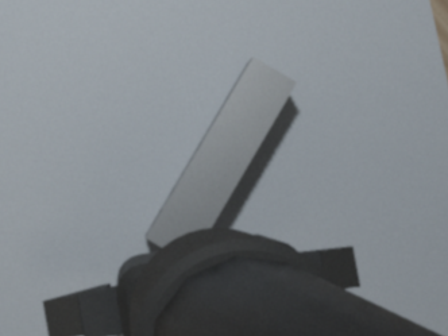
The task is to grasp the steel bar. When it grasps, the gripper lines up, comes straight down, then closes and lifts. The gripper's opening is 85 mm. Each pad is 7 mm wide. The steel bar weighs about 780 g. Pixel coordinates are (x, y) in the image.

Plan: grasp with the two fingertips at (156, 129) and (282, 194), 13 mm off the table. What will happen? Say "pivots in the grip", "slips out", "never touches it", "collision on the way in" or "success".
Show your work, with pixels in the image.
Way in: clear.
The fingers overlap it by 15 mm from their tips.
Width at the pads: 29 mm
Once gripped, the pads press on it head-on.
Weight: about 780 g
Center of mass: (218, 160), 0 mm horizontally from the middle of where it's gripped
The pads can hold that.
Answer: success
